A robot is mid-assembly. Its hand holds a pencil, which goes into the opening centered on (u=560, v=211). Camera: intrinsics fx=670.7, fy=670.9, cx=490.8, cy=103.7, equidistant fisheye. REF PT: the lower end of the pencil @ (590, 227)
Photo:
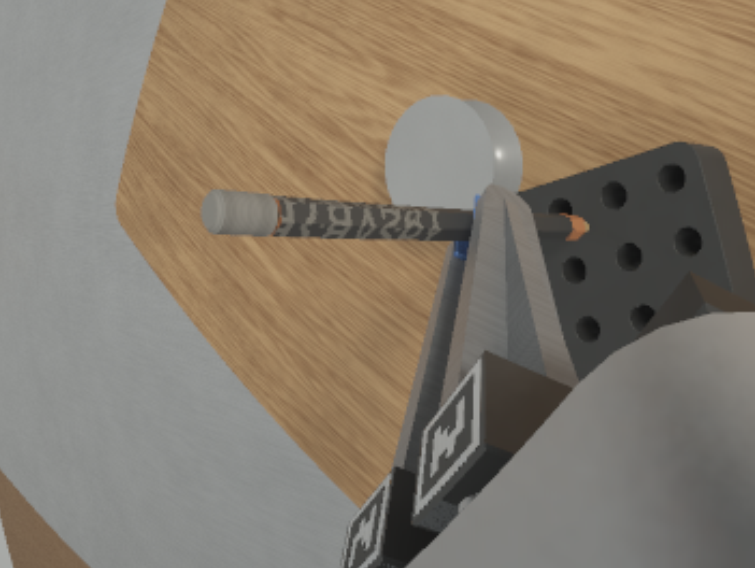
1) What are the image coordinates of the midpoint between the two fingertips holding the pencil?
(488, 220)

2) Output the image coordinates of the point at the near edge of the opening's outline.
(571, 209)

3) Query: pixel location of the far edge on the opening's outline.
(548, 212)

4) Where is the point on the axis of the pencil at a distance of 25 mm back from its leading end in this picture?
(546, 226)

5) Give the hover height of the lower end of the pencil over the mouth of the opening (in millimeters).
0.2

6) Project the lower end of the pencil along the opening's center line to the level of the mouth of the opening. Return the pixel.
(590, 227)

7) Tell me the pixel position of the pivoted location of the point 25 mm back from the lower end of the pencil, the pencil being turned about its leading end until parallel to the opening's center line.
(550, 233)

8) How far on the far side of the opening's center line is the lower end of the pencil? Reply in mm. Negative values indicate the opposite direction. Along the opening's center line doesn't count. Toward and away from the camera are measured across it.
-10.1

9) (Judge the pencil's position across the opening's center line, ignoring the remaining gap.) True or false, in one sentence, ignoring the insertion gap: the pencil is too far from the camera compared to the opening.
False, it is not too far from the camera.

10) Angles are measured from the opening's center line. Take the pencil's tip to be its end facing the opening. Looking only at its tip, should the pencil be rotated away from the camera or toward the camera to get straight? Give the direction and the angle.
Away from the camera, 3.0°

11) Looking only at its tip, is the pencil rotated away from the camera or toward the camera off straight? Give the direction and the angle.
Toward the camera, 3.0°

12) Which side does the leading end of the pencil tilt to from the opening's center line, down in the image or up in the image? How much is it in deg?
4.2° down

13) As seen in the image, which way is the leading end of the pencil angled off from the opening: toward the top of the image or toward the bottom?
bottom

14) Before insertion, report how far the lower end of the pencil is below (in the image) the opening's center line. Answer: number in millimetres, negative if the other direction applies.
+6.1

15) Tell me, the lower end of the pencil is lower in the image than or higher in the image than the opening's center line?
lower
